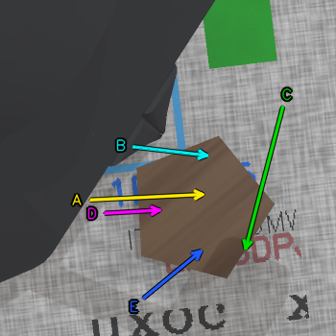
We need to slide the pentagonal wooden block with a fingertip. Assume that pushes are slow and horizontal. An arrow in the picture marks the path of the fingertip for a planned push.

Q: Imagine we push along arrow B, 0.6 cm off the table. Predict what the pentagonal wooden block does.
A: It slides, and turns clockwise by about 20° (seen from above).

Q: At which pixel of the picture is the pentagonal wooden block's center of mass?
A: (200, 207)

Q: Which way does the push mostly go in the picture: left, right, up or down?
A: right

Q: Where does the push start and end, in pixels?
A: From (133, 146) to (206, 155)
